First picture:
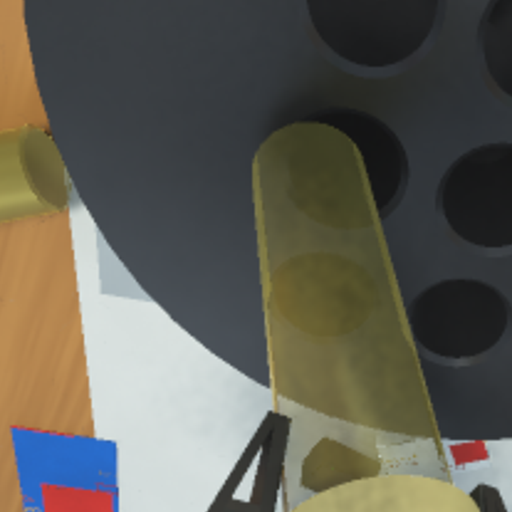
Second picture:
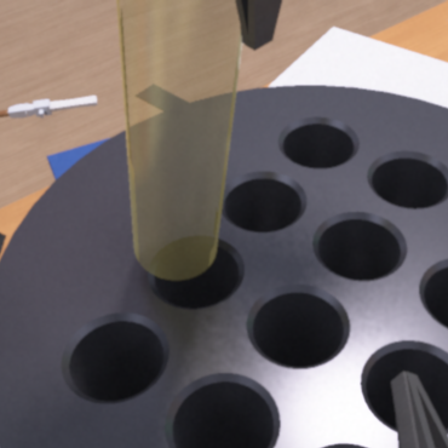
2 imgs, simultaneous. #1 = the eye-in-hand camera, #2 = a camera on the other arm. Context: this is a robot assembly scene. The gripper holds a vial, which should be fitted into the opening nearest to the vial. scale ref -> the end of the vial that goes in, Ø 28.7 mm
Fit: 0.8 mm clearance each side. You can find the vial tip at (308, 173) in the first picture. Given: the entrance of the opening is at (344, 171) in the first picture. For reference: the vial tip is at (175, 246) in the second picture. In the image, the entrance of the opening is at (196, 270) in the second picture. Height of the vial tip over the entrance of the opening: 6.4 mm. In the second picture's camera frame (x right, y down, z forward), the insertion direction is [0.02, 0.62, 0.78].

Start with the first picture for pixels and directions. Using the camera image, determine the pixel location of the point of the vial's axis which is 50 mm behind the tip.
(331, 294)
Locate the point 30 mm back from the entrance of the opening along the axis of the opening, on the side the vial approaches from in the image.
(336, 230)
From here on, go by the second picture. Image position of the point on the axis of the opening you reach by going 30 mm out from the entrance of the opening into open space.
(187, 209)
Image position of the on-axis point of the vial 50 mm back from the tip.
(178, 147)
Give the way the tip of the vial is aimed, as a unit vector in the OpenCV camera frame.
[-0.13, 0.51, 0.85]
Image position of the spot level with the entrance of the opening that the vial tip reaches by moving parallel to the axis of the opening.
(177, 258)
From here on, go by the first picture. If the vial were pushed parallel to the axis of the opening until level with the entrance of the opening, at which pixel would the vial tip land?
(311, 162)
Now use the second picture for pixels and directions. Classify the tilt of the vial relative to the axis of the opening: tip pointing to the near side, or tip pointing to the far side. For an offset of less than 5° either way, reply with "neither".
far side
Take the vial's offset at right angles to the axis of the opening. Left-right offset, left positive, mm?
5.8 mm
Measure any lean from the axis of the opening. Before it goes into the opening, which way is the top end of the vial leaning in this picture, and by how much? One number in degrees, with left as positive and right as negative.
-7°
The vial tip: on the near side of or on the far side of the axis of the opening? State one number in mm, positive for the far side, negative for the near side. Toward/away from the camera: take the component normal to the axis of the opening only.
+6.9
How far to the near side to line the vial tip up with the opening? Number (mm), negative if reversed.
+6.9
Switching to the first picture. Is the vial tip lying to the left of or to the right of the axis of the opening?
left
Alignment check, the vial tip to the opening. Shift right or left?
right
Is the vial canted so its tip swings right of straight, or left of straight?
Left
